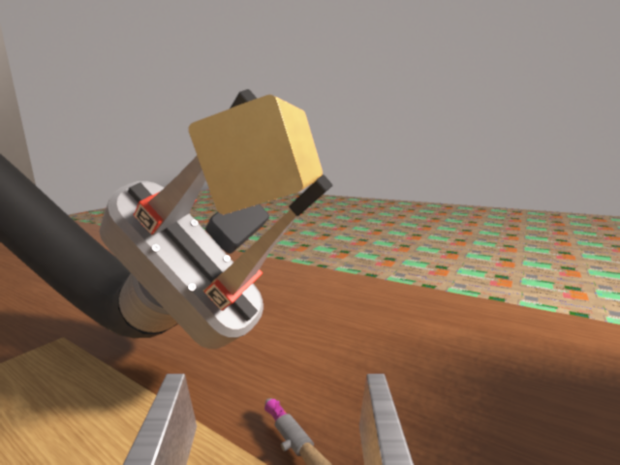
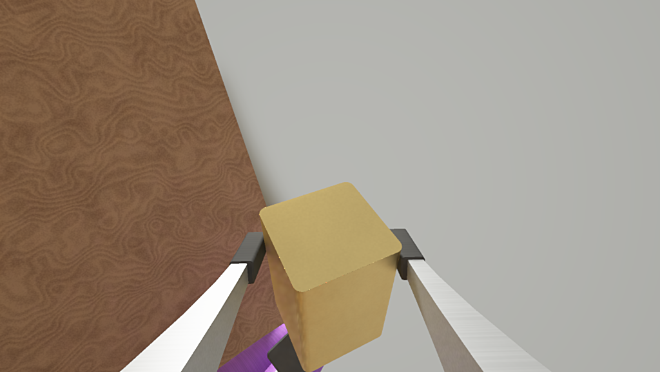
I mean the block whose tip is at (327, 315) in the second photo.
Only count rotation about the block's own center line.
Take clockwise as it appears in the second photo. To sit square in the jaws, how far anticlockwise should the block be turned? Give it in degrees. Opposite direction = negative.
-25
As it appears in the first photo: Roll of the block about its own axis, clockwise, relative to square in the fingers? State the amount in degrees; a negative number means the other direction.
25
